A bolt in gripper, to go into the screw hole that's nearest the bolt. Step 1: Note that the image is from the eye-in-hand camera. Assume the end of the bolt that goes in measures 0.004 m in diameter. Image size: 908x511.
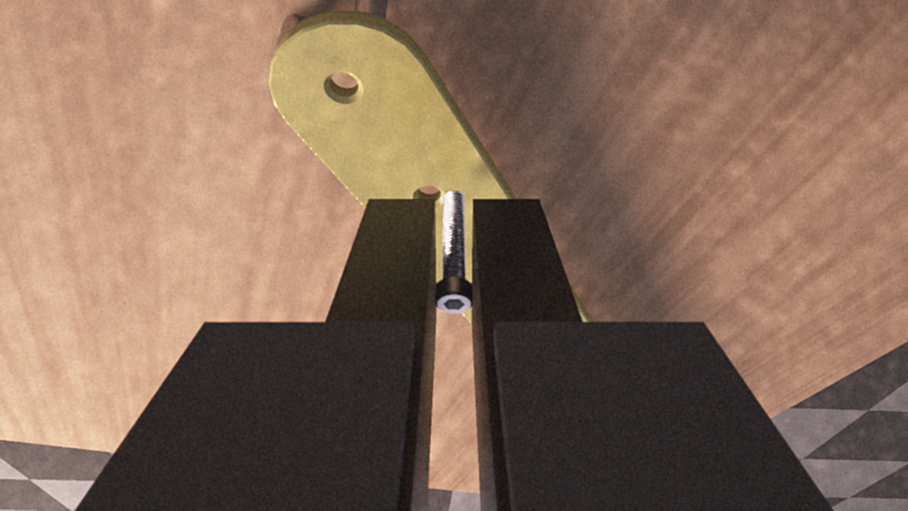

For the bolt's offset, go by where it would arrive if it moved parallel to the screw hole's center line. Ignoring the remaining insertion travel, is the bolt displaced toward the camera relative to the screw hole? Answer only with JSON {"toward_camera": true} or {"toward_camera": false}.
{"toward_camera": true}

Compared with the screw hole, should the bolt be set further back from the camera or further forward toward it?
Further back

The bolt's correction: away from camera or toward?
Away from the camera.

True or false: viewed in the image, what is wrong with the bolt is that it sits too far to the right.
True
